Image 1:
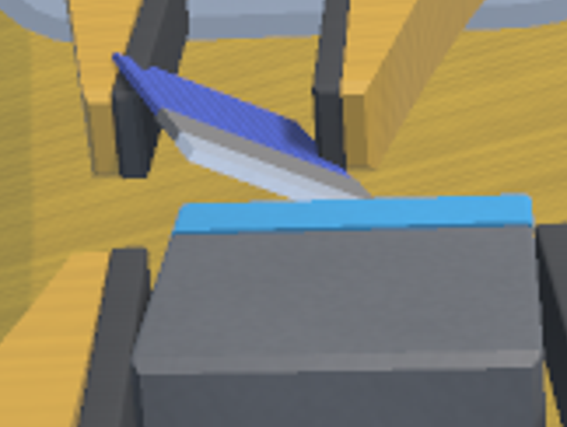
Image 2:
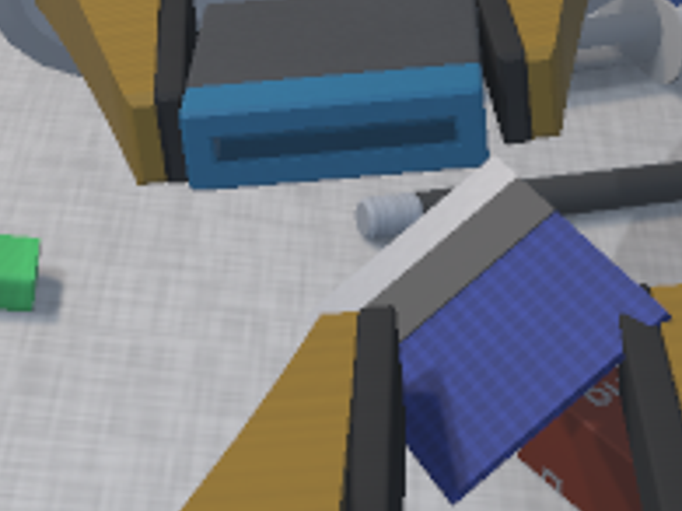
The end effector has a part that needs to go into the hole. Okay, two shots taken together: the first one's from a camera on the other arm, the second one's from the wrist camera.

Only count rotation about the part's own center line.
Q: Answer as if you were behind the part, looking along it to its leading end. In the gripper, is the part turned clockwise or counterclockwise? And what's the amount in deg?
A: 29° counterclockwise
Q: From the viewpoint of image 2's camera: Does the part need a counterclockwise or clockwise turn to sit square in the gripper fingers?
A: clockwise
